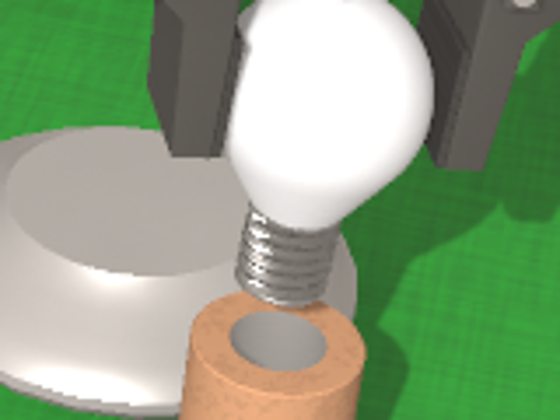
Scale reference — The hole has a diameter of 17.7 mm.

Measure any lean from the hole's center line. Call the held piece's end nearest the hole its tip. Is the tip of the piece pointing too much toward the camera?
Yes
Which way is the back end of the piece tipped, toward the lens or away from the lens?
Away from the lens
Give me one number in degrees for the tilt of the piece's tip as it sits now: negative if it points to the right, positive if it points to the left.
+3.1°
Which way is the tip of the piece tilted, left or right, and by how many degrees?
Left, 3.1 degrees
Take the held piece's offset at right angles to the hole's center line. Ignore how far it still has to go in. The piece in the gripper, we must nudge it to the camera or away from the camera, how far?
To the camera, 2 mm.
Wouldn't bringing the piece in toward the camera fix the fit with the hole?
Yes
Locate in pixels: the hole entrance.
(278, 340)
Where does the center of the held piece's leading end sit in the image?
(279, 282)
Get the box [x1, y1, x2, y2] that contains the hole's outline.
[229, 311, 327, 371]
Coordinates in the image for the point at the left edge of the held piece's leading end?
(237, 273)
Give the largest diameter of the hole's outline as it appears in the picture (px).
99
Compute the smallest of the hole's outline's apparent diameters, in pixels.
59
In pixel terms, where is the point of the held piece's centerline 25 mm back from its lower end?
(305, 163)
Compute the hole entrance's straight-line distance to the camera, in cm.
51.1 cm
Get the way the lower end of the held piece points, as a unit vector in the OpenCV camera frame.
[-0.14, 0.87, 0.48]
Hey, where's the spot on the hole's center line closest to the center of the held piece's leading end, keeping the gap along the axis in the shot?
(285, 290)
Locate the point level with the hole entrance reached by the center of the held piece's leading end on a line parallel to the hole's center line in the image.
(272, 332)
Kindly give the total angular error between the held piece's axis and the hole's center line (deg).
4.4
